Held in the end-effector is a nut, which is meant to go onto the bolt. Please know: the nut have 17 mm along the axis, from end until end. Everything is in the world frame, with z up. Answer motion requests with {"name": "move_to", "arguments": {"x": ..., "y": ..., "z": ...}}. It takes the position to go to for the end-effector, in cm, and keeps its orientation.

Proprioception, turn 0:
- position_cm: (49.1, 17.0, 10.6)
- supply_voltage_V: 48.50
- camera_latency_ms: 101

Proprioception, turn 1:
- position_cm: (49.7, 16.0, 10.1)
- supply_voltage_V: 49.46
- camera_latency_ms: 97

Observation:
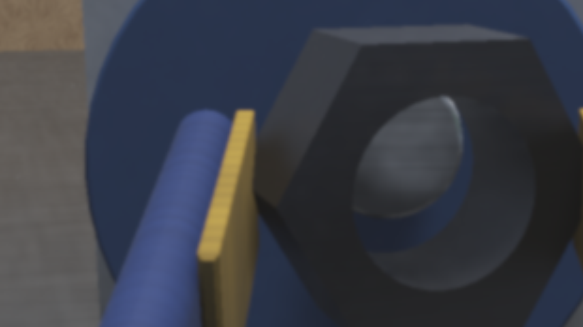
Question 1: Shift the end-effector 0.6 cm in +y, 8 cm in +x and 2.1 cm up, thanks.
{"name": "move_to", "arguments": {"x": 57.7, "y": 16.6, "z": 12.2}}
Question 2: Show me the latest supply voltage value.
49.46 V
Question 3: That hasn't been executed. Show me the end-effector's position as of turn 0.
(49.1, 17.0, 10.6)
